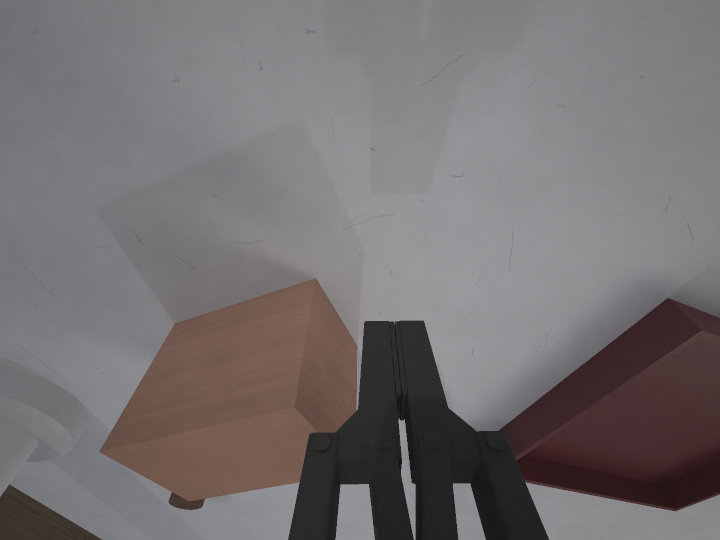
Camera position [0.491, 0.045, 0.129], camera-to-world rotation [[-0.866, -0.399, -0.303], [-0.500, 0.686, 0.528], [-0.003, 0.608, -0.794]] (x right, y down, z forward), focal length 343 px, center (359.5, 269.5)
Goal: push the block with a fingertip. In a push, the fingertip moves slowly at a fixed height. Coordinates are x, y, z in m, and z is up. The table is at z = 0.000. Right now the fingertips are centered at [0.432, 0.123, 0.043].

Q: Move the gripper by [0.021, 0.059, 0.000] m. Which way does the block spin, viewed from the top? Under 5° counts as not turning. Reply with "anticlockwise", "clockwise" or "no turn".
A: no turn
